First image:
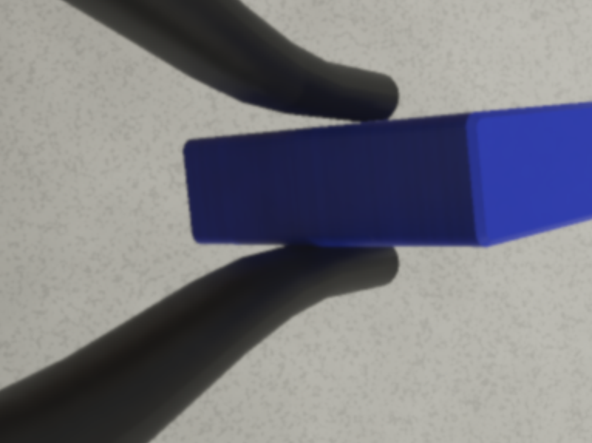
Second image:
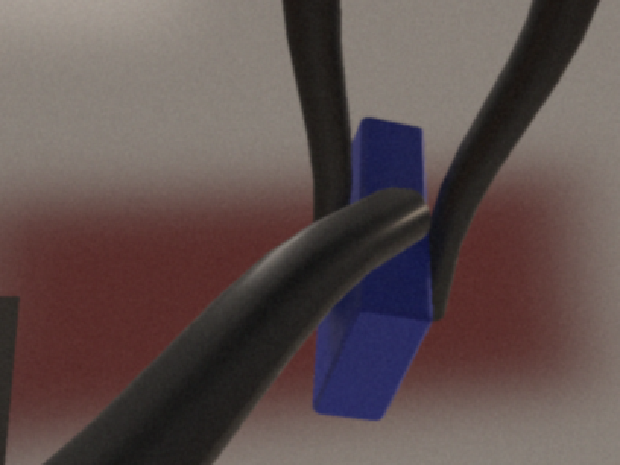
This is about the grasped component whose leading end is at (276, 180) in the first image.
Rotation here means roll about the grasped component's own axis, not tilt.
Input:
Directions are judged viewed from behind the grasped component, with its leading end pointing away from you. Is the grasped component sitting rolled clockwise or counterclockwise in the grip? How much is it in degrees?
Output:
6 deg counterclockwise
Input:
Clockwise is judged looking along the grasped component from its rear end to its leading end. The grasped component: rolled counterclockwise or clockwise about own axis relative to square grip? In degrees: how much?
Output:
6 deg counterclockwise
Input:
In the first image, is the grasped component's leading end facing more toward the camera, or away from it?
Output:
Away
